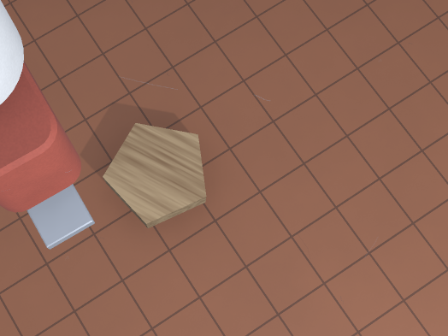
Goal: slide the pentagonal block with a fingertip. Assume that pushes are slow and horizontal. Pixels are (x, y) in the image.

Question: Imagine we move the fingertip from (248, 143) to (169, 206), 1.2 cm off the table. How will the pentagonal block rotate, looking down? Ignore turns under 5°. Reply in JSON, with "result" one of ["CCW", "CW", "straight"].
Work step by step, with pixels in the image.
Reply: In the image, it goes mostly left.
The center of mass is at (158, 173).
The push's line passes below the center of mass.
Pushing left, below the center of mass, turns it clockwise.
Answer: {"result": "CW"}
